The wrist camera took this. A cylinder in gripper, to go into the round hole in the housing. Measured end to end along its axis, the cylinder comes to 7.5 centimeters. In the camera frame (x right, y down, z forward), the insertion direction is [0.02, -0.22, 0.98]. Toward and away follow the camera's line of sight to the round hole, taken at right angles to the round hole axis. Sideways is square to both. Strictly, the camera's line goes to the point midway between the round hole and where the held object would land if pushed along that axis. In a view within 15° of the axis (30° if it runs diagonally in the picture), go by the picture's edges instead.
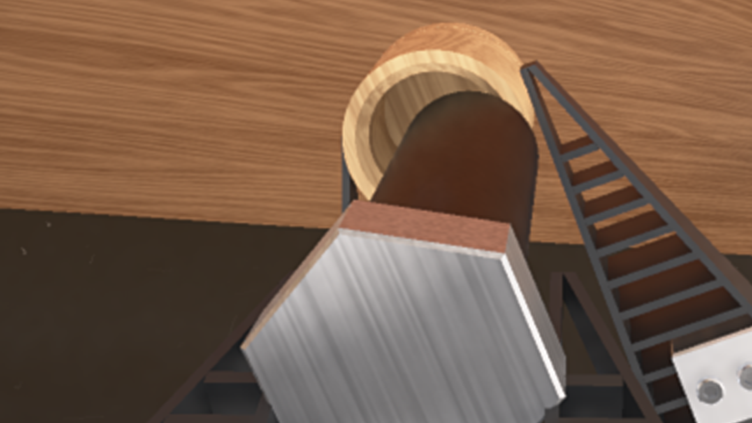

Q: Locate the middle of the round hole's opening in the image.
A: x=435, y=141

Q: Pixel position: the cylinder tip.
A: x=470, y=156

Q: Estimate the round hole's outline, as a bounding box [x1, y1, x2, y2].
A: [366, 73, 504, 206]

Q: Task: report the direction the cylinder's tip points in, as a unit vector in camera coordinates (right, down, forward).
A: [0.02, -0.22, 0.98]

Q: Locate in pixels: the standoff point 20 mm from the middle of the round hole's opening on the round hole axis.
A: x=419, y=179

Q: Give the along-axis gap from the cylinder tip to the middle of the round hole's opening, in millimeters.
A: 1.7

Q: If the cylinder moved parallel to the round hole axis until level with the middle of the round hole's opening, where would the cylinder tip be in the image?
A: x=471, y=153

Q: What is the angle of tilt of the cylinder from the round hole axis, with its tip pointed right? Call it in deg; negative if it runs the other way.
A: 0

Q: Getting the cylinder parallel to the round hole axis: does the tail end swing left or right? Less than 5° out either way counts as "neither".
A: neither

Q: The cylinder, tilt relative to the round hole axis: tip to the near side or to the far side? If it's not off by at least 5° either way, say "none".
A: none
